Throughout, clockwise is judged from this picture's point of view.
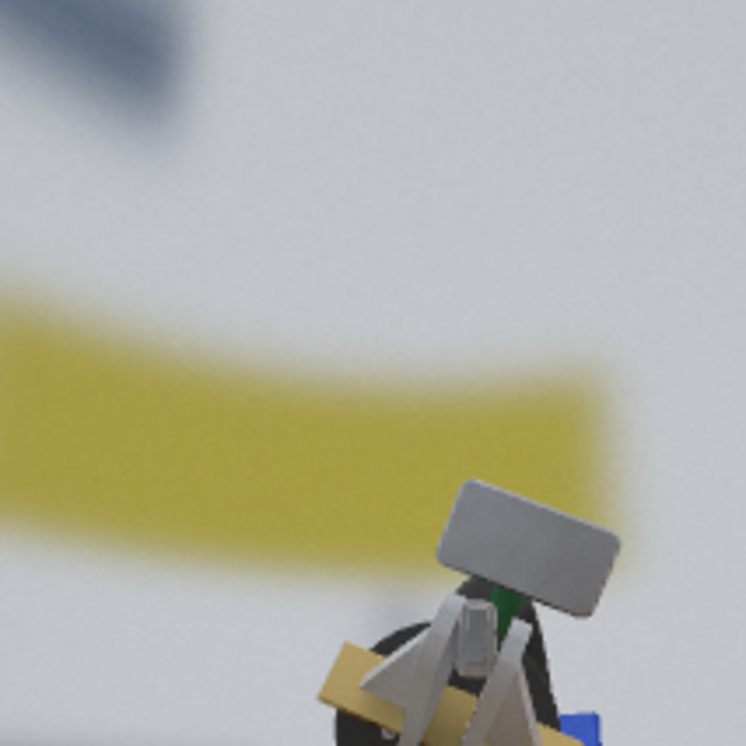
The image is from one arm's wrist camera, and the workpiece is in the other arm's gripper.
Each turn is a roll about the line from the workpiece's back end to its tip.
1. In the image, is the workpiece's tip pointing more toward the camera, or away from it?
Toward
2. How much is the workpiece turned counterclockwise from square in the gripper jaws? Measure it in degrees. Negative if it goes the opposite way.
+19
